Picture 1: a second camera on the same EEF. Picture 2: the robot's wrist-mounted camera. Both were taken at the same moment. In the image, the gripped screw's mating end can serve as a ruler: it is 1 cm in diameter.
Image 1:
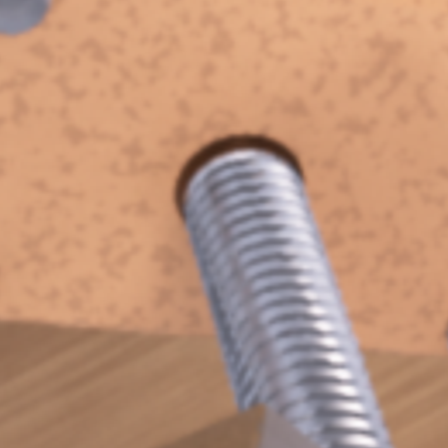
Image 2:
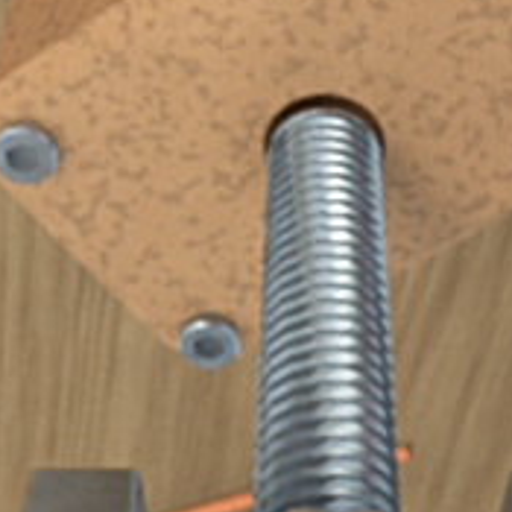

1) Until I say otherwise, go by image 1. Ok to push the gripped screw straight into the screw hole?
Yes. It's lined up and straight, so slide it straight in.
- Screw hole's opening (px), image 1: (239, 189)
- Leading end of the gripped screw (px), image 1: (242, 198)
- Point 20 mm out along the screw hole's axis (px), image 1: (288, 347)
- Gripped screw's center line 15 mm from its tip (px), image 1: (278, 314)
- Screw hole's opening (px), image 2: (324, 146)
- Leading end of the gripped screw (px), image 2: (324, 154)
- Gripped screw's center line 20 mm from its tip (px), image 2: (324, 300)
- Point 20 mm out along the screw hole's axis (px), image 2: (326, 290)
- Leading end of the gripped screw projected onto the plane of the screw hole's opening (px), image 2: (324, 146)
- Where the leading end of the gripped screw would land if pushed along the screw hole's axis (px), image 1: (239, 189)
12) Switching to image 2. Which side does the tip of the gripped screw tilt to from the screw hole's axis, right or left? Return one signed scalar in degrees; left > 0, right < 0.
0
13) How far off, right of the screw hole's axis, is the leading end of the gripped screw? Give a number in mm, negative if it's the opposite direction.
0.0
